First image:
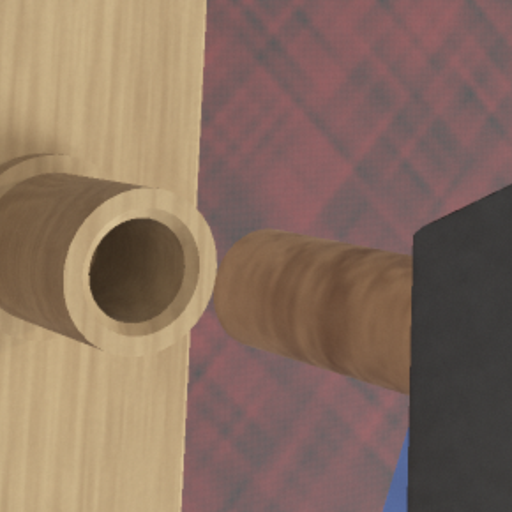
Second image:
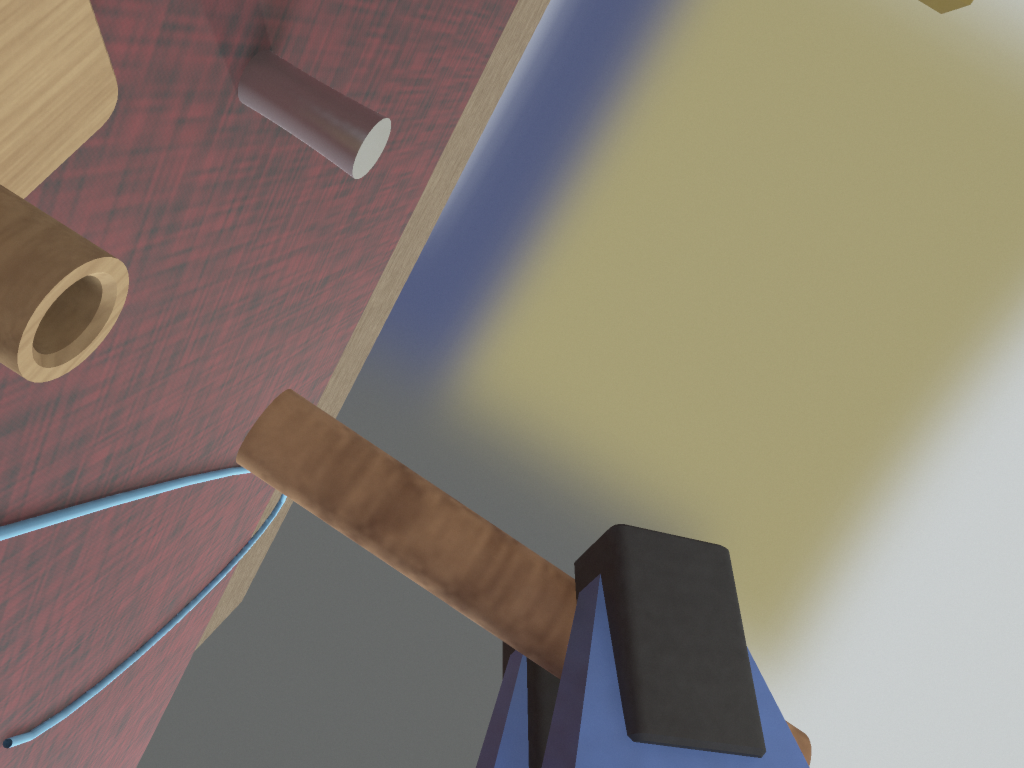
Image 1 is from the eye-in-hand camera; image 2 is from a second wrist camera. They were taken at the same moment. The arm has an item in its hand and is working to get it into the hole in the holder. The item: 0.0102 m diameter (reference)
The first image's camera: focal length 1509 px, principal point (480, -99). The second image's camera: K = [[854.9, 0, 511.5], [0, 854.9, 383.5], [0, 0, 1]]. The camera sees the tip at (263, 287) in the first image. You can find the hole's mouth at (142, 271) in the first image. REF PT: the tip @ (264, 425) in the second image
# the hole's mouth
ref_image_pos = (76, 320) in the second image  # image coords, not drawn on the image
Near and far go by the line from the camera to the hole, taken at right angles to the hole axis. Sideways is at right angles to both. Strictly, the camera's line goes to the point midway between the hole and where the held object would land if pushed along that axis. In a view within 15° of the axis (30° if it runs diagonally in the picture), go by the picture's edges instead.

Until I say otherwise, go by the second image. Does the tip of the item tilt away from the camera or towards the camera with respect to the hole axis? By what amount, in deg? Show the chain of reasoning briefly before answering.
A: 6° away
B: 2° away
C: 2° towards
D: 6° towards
Tip at (264, 425)
30 mm back along its center line: (484, 573)
If it were straight, that would be at (488, 568)
The difference has a component of 0.6 px away from the camera
At about 0.52 px/mm, that's 0.6 / 0.52 = 1.2 mm
Its tail end leans asin(1.2 / 30) = 2° that way, so its tip points towards the camera
Answer: C
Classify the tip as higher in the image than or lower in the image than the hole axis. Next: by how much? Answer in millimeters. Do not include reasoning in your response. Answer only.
Higher, 1.3 mm
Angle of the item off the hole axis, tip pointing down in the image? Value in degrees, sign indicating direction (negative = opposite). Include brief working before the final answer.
Tip at (264, 425)
30 mm back along its center line: (484, 573)
If it were straight, that would be at (488, 568)
The difference has a component of 5.9 px down in the image
At about 9.05 px/mm, that's 5.9 / 9.05 = 0.7 mm
Its tail end leans asin(0.7 / 30) = 1° that way, so its tip points up in the image
Answer: -1
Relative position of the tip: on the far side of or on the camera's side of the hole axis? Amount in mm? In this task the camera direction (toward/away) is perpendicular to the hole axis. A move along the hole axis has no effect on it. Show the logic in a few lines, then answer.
The second image: tip at (264, 425), hole at (76, 320)
The first image: tip at (263, 287), hole at (142, 271)
Let g be the gap along the axis, d the offset away from the second image's camera, and s the offset downward in the second image
s ≈ -1.3 mm
In the second image it looks 22.0 mm out along the axis: 0.89 g + 0.45 d = 22.0
In the first image it looks 10.5 mm out along the axis: 0.44 g + 0.79 d + 0.43 s = 10.5
Solving: g = 24.6 mm, d = 0.3 mm
Answer: Far side, 0.3 mm
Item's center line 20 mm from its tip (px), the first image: (400, 321)
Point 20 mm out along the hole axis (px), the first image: (237, 297)
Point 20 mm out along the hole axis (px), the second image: (224, 414)
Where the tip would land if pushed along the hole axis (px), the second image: (85, 311)
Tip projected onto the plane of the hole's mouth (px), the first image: (144, 257)
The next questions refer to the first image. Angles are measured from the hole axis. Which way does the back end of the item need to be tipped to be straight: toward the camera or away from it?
The back end needs to be tipped toward the camera.
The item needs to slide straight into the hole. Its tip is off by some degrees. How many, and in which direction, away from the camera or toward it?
3 degrees, toward the camera.
